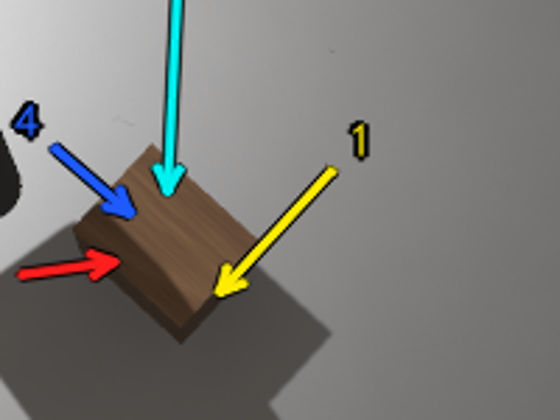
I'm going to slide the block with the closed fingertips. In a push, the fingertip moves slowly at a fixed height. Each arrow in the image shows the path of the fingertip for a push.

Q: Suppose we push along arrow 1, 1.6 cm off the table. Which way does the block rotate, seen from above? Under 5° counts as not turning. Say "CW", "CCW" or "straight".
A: CW
